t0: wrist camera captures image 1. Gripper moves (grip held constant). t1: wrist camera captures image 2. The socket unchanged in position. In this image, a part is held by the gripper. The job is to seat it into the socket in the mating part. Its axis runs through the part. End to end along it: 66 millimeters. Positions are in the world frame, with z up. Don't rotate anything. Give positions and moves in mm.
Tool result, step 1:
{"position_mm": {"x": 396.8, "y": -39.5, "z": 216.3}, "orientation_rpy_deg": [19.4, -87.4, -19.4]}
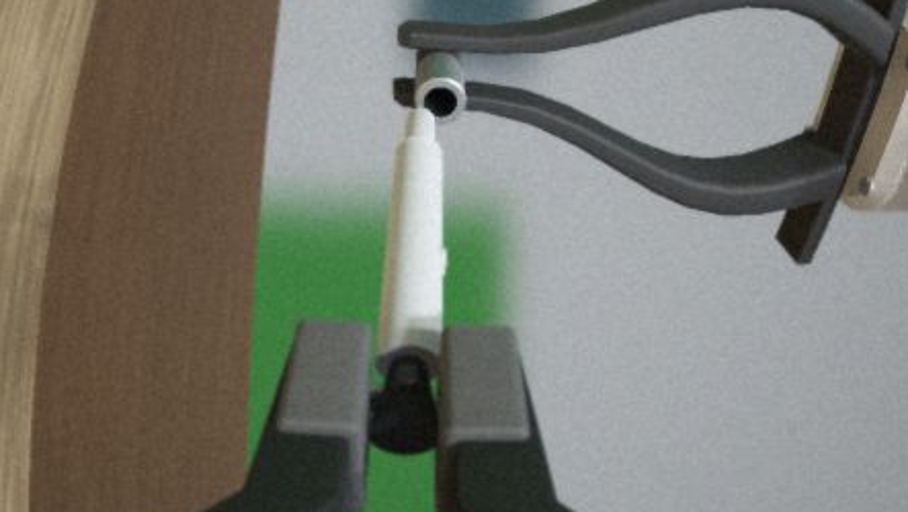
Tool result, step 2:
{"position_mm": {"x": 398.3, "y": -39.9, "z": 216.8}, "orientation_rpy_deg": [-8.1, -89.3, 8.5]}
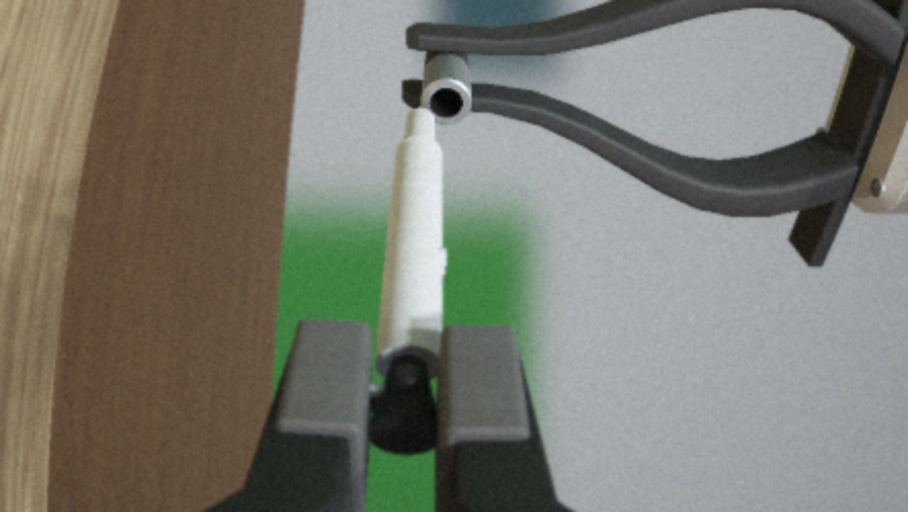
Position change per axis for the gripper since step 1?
{"x": 1.5, "y": -0.4, "z": 0.5}
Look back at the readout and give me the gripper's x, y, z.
{"x": 398.3, "y": -39.9, "z": 216.8}
